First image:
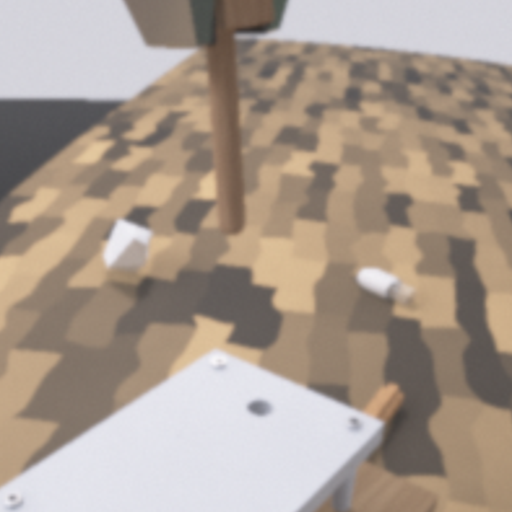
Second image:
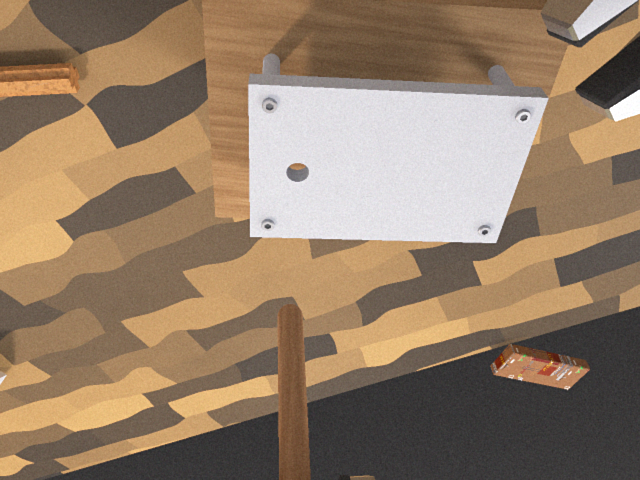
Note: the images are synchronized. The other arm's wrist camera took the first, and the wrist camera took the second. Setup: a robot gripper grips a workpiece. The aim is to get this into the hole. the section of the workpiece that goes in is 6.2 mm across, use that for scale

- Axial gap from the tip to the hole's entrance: 41.5 mm
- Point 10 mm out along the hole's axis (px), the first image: (262,373)
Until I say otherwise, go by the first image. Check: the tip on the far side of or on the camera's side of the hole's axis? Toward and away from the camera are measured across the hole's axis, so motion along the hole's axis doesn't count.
Far side
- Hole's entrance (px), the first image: (260,407)
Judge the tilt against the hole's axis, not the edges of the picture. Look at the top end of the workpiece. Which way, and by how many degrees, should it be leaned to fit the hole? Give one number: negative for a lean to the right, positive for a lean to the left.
-5.0°
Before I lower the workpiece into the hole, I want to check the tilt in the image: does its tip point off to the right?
Yes
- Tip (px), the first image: (232,234)
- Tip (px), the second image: (289,306)
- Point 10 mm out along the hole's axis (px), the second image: (298,193)
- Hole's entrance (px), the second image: (297,172)
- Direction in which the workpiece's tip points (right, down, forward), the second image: [-0.06, -0.72, 0.69]
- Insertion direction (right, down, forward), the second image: [-0.04, -0.66, 0.75]
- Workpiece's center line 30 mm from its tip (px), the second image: (293,420)
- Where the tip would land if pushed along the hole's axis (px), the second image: (289,203)
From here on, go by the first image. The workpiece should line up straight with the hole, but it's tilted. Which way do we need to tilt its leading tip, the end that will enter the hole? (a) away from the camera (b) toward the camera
a
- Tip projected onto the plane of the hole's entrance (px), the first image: (228,386)
